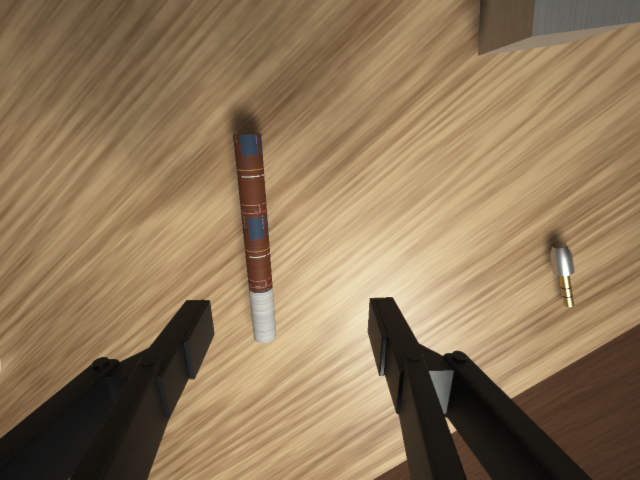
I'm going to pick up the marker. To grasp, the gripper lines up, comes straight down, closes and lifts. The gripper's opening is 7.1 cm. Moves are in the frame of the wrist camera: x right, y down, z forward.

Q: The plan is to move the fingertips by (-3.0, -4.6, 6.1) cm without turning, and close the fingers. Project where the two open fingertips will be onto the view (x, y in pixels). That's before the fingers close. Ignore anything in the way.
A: (196, 222) and (307, 221)

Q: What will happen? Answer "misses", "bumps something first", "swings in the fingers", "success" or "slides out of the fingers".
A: success

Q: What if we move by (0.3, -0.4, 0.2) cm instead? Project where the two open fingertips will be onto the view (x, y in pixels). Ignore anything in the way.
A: (221, 308) and (374, 306)

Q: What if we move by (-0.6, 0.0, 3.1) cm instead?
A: (220, 303) and (349, 302)

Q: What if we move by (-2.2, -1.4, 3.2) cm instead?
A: (191, 277) and (319, 275)
